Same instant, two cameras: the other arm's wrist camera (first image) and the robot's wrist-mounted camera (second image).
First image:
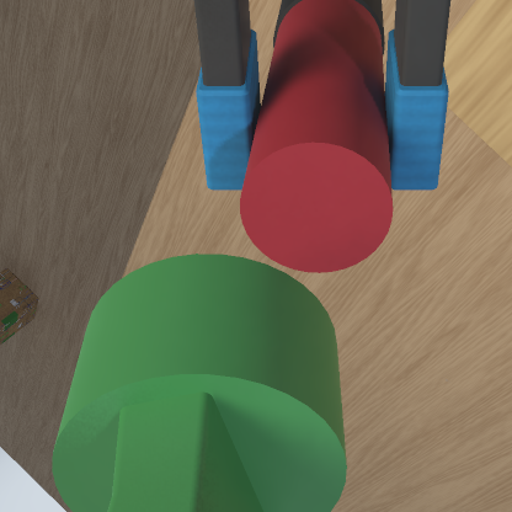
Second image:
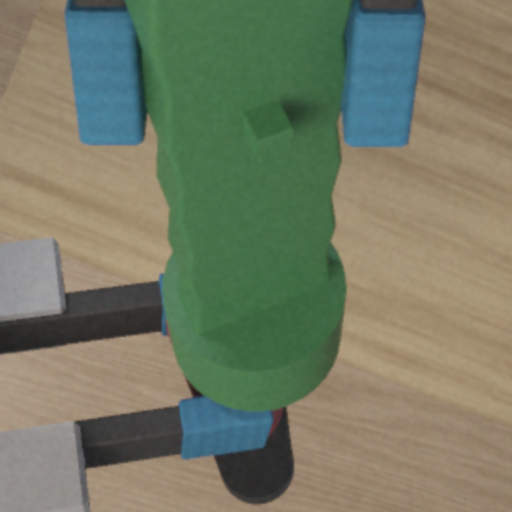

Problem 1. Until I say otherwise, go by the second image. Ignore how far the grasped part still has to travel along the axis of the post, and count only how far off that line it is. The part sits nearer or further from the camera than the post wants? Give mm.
Nearer, 11 mm.

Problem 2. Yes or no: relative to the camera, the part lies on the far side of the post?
No

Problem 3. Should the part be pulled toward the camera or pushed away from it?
pushed

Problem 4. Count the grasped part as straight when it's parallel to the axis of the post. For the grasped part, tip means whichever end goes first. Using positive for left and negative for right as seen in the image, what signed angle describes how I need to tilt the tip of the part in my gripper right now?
-3°

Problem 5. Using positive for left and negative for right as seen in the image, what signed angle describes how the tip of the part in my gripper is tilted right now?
3°

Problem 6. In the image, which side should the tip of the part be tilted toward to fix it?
Right

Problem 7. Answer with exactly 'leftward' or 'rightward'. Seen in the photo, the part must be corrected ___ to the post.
leftward

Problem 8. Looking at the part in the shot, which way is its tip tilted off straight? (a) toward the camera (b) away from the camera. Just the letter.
a

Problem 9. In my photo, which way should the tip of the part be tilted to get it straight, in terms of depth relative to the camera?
Away from the camera

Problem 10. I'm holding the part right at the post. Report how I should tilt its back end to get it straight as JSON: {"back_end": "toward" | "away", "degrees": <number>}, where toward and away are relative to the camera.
{"back_end": "toward", "degrees": 4}
